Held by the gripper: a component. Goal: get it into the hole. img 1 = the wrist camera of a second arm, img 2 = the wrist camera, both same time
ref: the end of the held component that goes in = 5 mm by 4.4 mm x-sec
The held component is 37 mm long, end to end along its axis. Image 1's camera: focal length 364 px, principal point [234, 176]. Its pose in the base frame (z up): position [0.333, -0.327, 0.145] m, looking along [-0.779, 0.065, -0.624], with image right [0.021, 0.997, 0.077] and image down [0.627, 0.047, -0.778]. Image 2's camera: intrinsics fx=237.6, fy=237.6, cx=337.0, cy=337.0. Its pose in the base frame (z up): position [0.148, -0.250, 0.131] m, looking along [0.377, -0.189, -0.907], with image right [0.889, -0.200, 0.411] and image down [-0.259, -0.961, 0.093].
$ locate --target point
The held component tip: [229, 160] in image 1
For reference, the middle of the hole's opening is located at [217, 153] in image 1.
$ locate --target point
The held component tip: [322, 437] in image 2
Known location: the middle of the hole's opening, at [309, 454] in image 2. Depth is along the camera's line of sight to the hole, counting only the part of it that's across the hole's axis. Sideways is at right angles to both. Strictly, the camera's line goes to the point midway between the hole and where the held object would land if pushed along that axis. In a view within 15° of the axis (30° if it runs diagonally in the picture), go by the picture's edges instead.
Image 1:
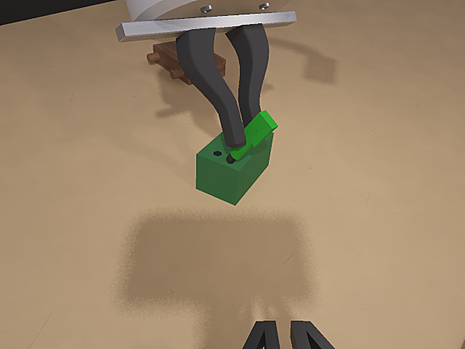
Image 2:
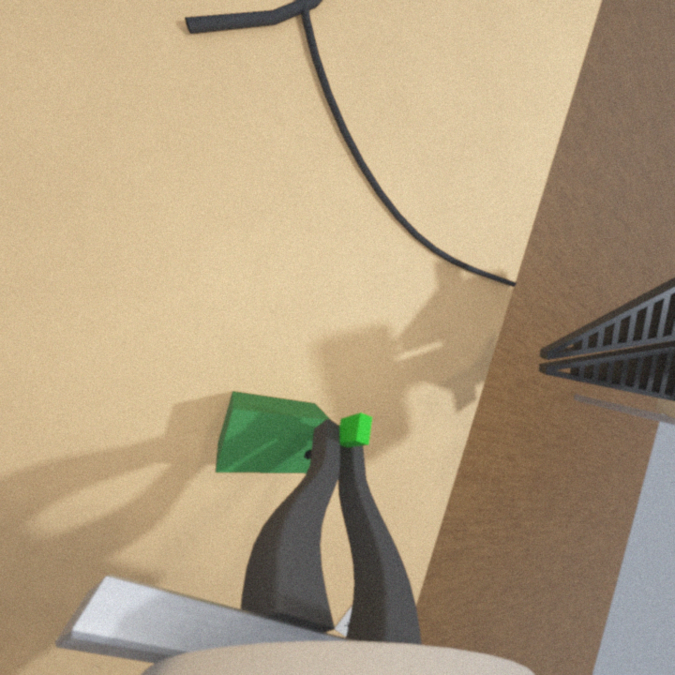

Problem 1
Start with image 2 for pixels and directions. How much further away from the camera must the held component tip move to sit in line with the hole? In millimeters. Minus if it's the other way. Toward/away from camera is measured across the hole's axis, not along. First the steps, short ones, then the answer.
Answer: Image 2: tip at [322, 437], hole at [309, 454]
Image 1: tip at [229, 160], hole at [217, 153]
Let g be the gap along the axis, d the offset away from image 2's camera, and s the offset to the right in image 2
s ≈ 9.4 mm
In image 2 it looks -3.0 mm out along the axis: 0.58 g + 0.81 d - 0.05 s = -3.0
In image 1 it looks -3.4 mm out along the axis: 0.82 g - 0.17 d - 0.55 s = -3.4
Solving: g = 1.3 mm, d = -4.1 mm
Final answer: 4.1
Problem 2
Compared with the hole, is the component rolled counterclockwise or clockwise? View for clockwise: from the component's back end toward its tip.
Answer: Clockwise
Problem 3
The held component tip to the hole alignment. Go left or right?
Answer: Left
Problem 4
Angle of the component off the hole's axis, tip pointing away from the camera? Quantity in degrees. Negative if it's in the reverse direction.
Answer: 23
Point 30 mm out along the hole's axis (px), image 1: [220, 105]
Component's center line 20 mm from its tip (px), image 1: [249, 139]
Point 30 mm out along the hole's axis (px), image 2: [333, 498]
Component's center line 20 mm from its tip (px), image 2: [342, 432]
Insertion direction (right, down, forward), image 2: [-0.41, -0.09, 0.91]
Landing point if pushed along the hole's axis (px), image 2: [321, 435]
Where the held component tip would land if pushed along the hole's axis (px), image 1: [229, 162]
